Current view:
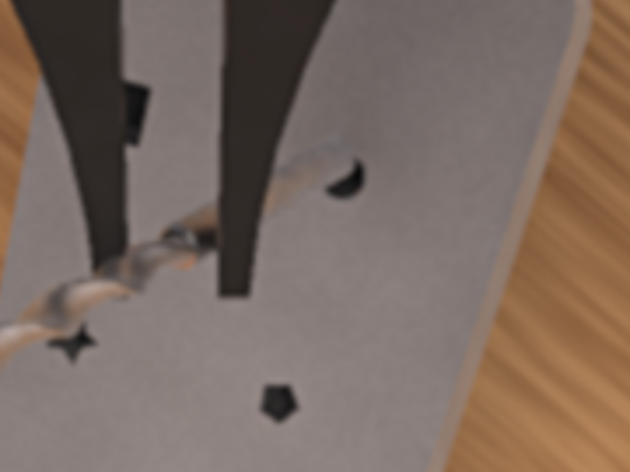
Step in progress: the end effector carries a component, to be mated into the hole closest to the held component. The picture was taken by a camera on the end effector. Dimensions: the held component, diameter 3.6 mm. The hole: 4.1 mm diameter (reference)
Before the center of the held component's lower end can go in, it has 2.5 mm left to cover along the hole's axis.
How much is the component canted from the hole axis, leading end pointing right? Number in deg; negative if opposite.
16

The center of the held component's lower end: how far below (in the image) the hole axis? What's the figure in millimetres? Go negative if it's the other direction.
-1.9

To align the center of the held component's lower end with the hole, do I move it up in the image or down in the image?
Down

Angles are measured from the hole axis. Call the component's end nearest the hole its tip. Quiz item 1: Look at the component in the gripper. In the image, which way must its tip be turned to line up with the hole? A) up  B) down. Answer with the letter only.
B

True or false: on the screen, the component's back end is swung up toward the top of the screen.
False

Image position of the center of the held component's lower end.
(339, 155)

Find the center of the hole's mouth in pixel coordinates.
(341, 175)

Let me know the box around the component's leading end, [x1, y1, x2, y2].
[321, 134, 357, 175]

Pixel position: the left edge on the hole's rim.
(319, 175)

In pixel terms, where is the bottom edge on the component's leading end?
(340, 175)

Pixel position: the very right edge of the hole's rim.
(364, 176)

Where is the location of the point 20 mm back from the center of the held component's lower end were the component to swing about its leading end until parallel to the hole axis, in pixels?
(290, 170)

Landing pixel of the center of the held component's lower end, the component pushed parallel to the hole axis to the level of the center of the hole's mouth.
(345, 153)
